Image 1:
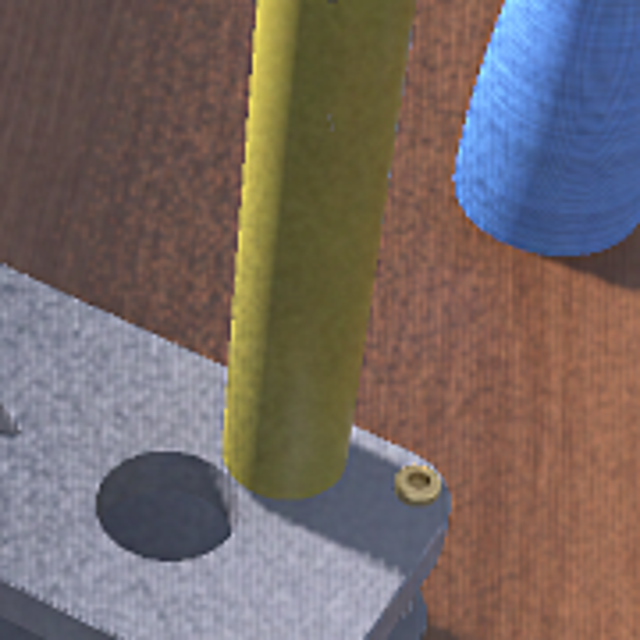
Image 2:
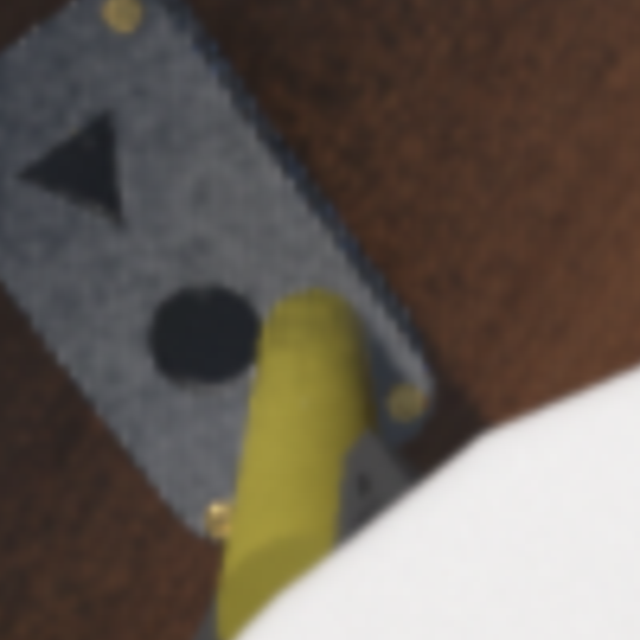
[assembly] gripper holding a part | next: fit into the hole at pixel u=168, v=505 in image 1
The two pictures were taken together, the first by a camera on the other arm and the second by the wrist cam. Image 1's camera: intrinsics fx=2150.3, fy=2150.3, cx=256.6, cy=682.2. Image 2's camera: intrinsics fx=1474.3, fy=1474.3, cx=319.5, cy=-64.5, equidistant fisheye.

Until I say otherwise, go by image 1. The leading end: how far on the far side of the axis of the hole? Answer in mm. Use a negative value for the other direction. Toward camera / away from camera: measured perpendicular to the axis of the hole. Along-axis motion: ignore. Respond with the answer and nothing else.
8.3
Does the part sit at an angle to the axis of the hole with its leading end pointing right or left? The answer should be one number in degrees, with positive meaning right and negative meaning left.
0.0
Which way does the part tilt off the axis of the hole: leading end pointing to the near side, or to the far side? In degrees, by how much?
0.0°
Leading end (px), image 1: (284, 451)
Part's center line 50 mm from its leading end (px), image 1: (321, 133)
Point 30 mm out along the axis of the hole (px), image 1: (177, 329)
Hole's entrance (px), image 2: (206, 340)
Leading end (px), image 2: (314, 340)
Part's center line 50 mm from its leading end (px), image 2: (312, 447)
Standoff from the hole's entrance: 2.2 mm
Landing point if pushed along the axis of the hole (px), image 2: (314, 336)
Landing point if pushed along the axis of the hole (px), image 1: (283, 463)
